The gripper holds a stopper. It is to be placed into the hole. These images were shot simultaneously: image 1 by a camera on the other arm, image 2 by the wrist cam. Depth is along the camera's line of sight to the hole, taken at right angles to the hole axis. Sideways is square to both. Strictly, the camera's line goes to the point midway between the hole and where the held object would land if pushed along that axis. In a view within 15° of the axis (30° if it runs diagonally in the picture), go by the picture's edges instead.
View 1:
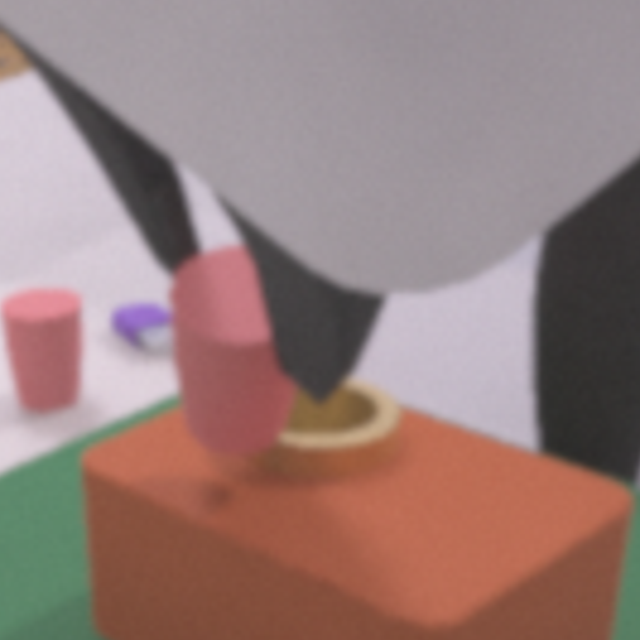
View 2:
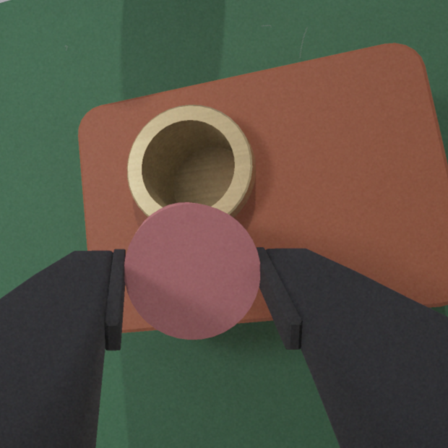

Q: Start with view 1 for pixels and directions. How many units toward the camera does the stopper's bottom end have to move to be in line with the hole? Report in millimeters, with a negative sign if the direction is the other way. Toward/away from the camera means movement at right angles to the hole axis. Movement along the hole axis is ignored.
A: -11.8
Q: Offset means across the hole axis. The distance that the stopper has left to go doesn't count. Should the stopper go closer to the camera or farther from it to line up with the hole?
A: Farther
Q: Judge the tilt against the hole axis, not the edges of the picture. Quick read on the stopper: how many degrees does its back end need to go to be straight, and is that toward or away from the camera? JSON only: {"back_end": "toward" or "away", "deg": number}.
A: {"back_end": "away", "deg": 21}
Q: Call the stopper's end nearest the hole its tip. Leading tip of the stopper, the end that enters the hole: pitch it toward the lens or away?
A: Toward the lens
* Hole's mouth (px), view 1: (317, 408)
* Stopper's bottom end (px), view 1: (235, 417)
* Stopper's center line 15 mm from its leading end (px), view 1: (238, 353)
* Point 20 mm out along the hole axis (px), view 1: (320, 301)
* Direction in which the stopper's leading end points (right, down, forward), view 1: [0.07, 0.61, 0.79]
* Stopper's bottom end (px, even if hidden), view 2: (181, 247)
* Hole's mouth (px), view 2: (186, 166)
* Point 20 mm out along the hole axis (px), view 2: (161, 146)
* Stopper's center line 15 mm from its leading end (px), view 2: (186, 259)
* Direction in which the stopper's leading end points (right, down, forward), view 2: [0.04, -0.01, 1.00]
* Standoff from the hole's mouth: 4.1 mm
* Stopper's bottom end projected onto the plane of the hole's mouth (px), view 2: (186, 248)
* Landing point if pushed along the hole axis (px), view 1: (235, 439)
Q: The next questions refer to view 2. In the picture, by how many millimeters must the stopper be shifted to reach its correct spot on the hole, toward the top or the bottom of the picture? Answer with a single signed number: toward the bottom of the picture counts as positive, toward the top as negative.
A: -16.2 mm
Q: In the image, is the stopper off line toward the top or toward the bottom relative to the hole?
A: Toward the bottom
